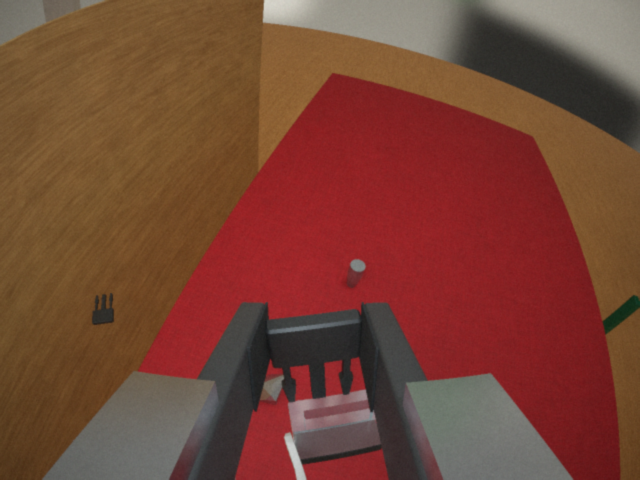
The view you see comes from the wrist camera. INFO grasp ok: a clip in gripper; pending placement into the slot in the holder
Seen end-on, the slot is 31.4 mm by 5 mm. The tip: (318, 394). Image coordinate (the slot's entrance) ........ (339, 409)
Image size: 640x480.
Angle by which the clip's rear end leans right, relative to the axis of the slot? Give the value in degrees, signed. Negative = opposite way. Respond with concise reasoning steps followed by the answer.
Tip at (318, 394)
30 mm back along its center line: (315, 352)
If it were straight, that would be at (317, 351)
The difference has a component of 2.1 px left
At about 2.55 px/mm, that's 2.1 / 2.55 = 0.8 mm
Its rear end leans asin(0.8 / 30) = 2° that way, so its tip points right
Answer: -2

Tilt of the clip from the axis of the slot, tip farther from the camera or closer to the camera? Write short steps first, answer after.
If it were straight, the clip would be seen about 36° from end-on
It's seen about 34° from end-on
Its rear end leans 36 - 34 = 2° closer to the camera, so its tip points farther from the camera
Answer: farther

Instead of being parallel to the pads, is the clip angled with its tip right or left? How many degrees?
right, 2 degrees

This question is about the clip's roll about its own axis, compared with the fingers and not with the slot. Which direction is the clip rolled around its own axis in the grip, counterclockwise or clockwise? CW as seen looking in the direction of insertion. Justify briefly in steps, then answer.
Across its tip, its midline runs from (288, 398) to (348, 390)
Square in the fingers, that would run from (288, 395) to (349, 393)
So it's rolled about 8° counterclockwise
Answer: counterclockwise

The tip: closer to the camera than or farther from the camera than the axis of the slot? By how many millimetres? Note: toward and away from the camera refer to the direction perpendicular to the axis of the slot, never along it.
farther, 7.6 mm

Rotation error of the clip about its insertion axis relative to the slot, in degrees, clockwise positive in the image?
+2

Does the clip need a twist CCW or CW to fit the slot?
It needs a 2° twist CCW.

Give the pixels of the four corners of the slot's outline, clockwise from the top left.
(303, 410), (371, 398), (375, 407), (304, 419)

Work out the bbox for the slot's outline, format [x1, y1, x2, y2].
[303, 398, 375, 419]

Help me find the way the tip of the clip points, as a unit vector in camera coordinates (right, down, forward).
[0.04, 0.87, 0.49]

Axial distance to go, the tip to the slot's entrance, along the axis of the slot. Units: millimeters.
0.7 mm

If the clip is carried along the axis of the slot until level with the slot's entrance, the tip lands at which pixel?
(318, 395)
